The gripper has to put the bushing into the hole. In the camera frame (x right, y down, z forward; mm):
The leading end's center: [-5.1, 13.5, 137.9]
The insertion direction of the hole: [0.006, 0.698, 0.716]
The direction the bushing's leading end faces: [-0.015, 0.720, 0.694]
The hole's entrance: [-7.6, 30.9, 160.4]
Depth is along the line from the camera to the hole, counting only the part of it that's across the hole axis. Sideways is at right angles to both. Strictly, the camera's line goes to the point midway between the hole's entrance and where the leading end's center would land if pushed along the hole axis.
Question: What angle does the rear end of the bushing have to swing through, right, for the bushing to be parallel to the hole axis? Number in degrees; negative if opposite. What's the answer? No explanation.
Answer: -1
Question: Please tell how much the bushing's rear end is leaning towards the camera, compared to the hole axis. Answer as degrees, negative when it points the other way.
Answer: -2
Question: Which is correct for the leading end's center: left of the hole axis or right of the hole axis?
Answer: Right
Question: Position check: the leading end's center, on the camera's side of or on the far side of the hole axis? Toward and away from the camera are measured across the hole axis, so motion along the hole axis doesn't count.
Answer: Camera's side
